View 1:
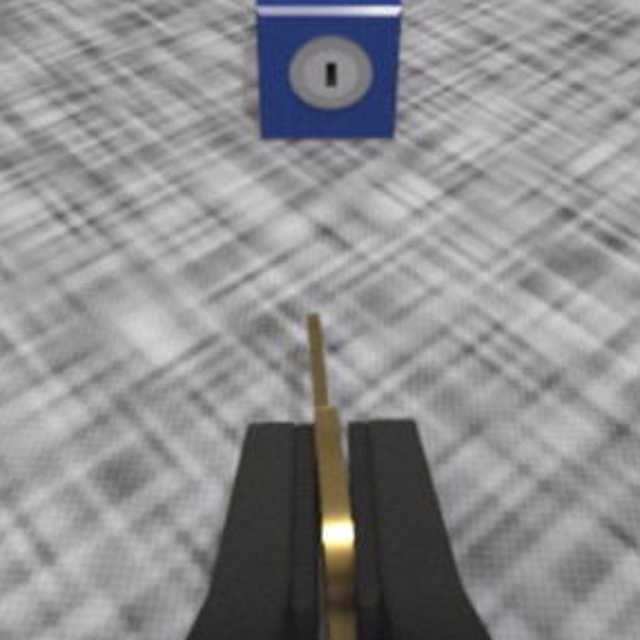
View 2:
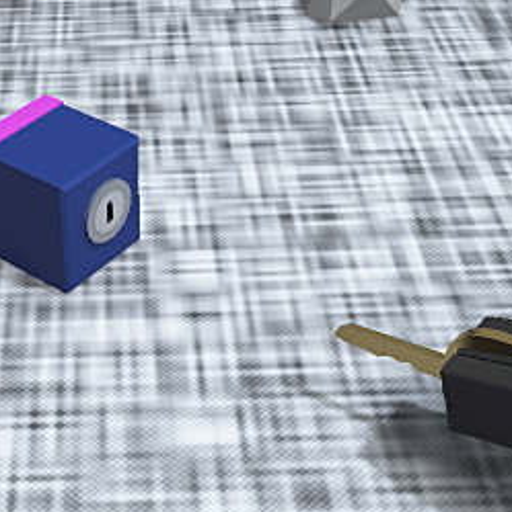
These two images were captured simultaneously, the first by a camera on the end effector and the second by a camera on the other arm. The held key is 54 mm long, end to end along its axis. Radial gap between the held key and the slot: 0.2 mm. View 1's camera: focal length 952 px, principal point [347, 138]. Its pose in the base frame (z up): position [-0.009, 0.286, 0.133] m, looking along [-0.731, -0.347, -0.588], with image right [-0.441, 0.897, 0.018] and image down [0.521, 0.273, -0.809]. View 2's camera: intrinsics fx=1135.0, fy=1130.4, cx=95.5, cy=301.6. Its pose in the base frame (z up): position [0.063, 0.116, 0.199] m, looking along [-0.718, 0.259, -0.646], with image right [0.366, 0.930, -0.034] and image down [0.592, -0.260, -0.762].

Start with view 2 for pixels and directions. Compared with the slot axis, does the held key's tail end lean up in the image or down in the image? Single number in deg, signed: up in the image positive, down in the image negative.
+6

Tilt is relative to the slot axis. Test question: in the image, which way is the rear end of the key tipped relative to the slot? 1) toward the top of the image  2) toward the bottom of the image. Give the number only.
1

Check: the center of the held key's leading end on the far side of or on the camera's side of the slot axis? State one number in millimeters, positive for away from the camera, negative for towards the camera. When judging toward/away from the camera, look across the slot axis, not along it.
-3.3

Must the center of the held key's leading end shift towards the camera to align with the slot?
no
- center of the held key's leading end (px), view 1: [312, 317]
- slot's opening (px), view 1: [330, 74]
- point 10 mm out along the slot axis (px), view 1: [331, 99]
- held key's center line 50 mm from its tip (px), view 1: [340, 606]
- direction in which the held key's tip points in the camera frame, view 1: [-0.10, -0.51, 0.86]
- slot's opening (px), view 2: [109, 211]
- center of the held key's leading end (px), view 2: [337, 331]
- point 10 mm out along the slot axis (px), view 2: [138, 225]
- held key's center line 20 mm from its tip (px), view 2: [418, 358]
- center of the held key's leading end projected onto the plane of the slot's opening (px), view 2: [99, 218]
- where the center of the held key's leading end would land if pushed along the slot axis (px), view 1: [311, 73]

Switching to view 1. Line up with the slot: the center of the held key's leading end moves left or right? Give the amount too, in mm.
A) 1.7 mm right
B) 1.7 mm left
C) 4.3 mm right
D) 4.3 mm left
C
